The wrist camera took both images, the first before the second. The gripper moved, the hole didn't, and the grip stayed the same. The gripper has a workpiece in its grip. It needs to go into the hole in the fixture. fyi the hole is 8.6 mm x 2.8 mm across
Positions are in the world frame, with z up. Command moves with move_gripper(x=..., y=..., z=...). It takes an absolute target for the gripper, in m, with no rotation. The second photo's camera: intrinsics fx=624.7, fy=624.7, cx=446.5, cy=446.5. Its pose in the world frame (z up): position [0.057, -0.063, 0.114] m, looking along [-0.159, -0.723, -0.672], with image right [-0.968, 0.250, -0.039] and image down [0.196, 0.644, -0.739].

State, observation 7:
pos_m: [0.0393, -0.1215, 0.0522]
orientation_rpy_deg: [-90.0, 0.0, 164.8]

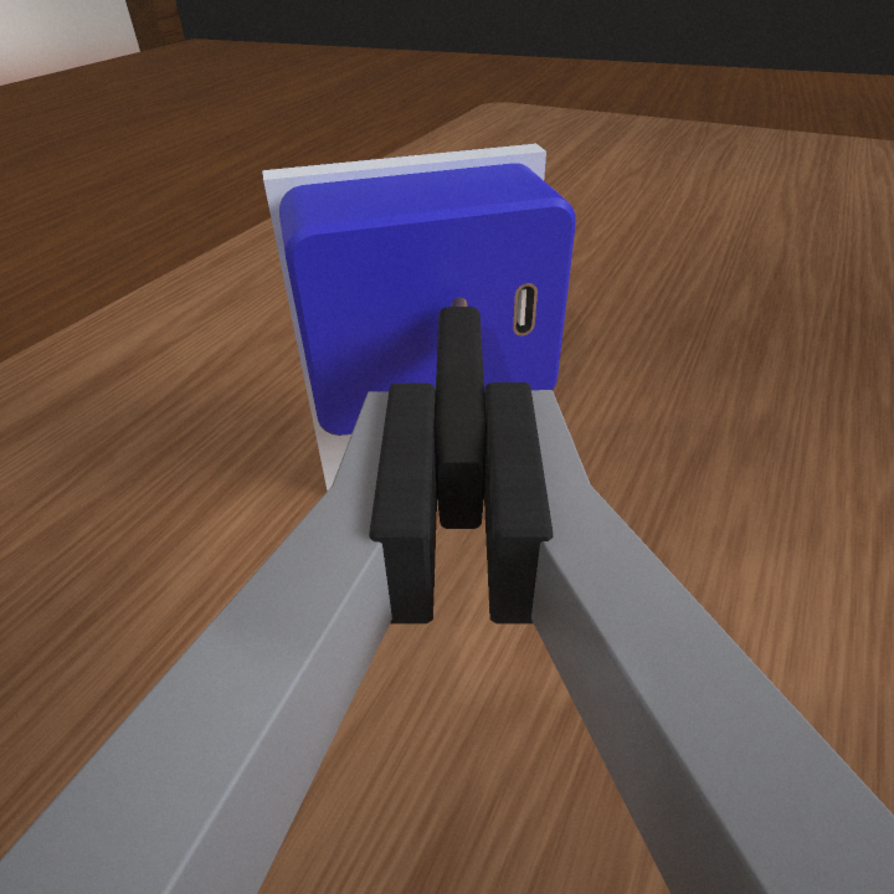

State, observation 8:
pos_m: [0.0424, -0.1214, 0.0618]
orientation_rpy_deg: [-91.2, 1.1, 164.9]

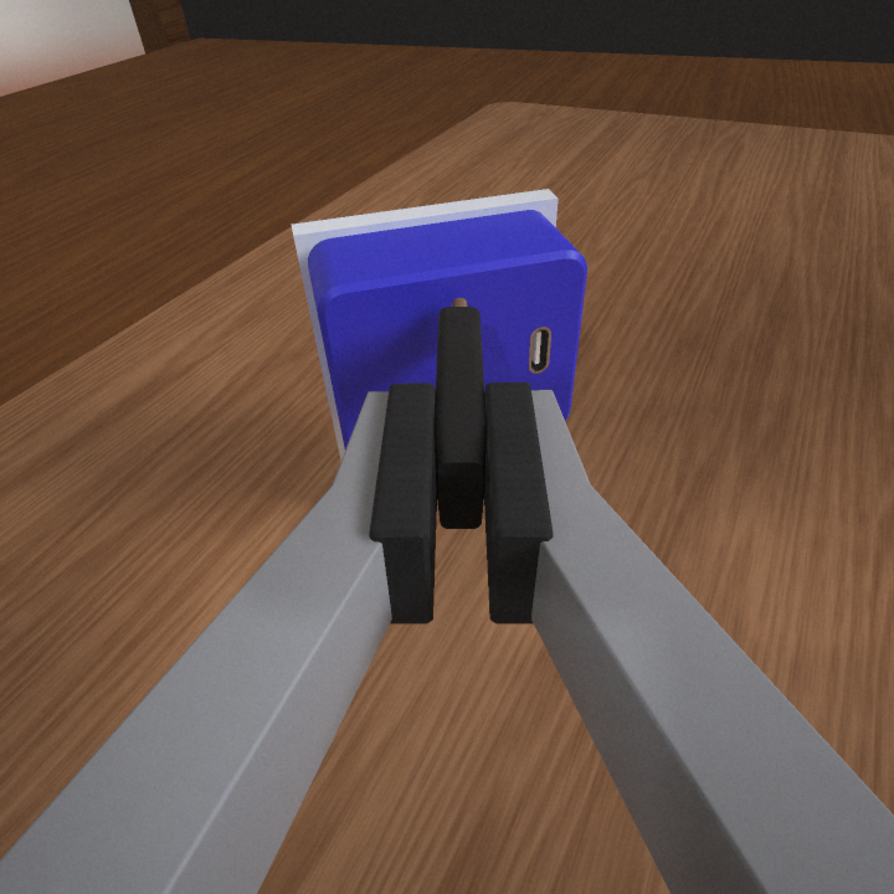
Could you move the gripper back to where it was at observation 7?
move_gripper(x=0.0393, y=-0.1215, z=0.0522)

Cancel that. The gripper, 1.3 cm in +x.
move_gripper(x=0.0554, y=-0.1214, z=0.0618)

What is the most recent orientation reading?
[-91.2, 1.1, 164.9]
